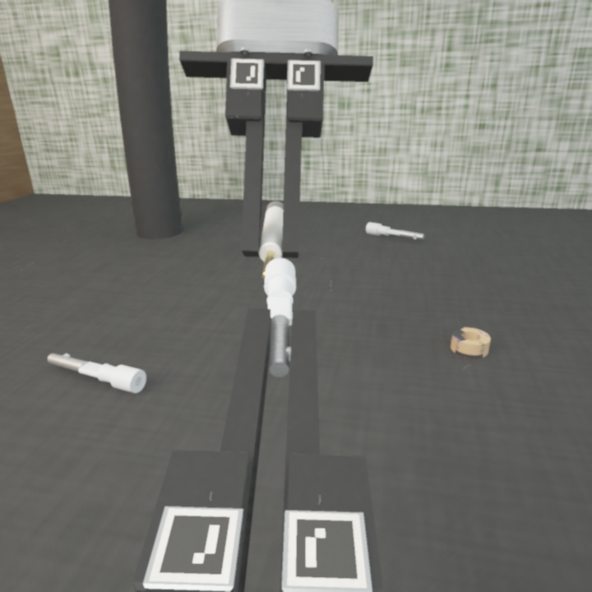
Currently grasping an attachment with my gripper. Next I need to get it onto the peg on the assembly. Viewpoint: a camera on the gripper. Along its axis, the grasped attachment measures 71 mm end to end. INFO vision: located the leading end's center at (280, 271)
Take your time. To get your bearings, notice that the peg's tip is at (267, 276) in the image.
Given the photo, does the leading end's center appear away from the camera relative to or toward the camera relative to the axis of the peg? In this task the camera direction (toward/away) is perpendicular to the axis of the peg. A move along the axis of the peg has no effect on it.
Toward
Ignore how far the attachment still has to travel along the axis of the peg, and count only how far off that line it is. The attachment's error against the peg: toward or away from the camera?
Toward
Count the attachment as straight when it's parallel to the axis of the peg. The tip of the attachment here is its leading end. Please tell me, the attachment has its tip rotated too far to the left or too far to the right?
Too far to the left.
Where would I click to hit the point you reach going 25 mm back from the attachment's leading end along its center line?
(280, 299)
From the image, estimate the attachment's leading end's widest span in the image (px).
29
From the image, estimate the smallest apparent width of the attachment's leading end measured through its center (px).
26
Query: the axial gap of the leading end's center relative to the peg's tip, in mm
2
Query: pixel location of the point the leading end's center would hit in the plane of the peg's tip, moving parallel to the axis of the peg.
(280, 269)
